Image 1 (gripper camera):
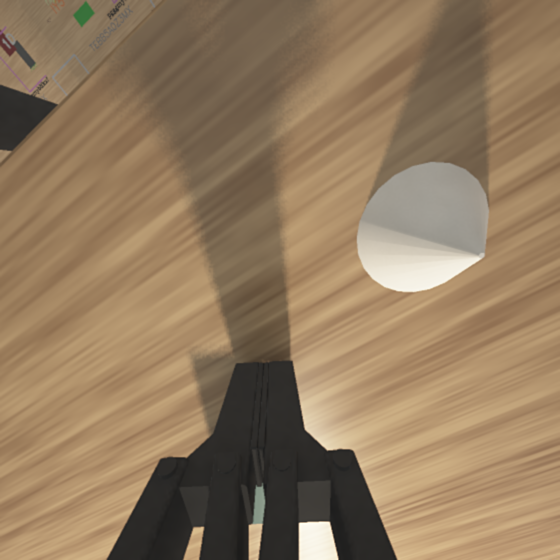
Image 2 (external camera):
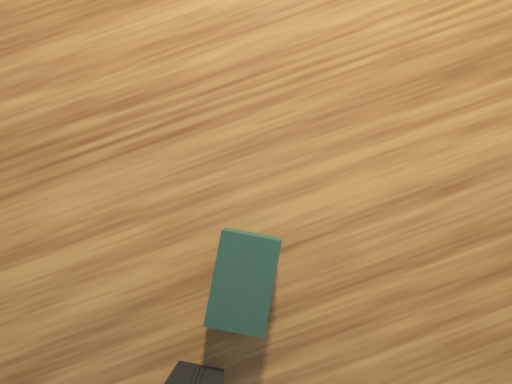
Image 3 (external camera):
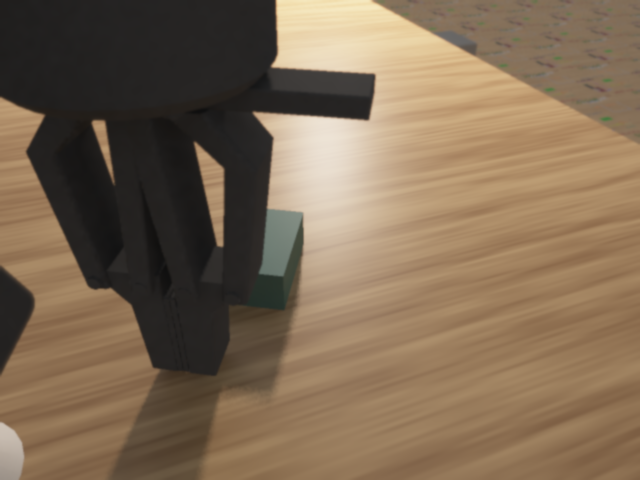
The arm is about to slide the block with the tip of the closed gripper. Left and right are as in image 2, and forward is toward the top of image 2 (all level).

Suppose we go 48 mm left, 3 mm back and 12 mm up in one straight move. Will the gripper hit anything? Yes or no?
No
